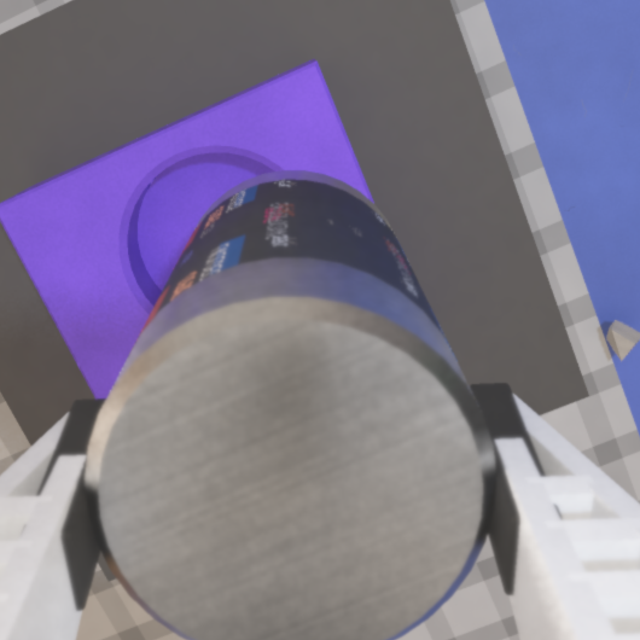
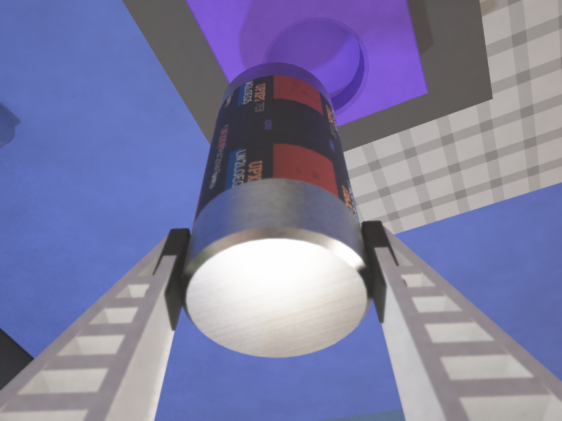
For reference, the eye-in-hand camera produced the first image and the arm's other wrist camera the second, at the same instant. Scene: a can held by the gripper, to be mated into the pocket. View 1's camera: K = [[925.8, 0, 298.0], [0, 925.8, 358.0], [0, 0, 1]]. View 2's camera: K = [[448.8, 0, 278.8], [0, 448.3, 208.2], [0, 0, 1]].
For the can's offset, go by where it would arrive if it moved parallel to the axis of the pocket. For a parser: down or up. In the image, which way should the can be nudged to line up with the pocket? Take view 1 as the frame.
down
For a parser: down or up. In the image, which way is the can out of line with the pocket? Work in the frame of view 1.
up
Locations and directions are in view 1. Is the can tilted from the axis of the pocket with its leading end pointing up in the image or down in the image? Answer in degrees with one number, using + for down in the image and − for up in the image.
-1
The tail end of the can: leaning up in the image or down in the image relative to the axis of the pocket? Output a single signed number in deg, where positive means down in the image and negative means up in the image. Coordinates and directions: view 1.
+1
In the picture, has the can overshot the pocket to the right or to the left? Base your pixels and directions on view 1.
It has overshot to the right.
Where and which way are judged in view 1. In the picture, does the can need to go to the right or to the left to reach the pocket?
It needs to go to the left.
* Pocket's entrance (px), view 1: (220, 248)
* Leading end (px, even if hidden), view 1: (293, 279)
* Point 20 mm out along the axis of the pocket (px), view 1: (213, 265)
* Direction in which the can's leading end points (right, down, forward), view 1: [0.00, -0.33, 0.94]
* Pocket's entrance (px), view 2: (315, 73)
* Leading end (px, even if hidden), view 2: (276, 116)
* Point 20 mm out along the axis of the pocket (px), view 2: (318, 89)
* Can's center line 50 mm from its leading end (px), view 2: (276, 181)
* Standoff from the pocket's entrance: 43 mm
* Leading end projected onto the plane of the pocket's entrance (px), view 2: (275, 77)
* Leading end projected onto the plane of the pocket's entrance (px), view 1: (293, 241)
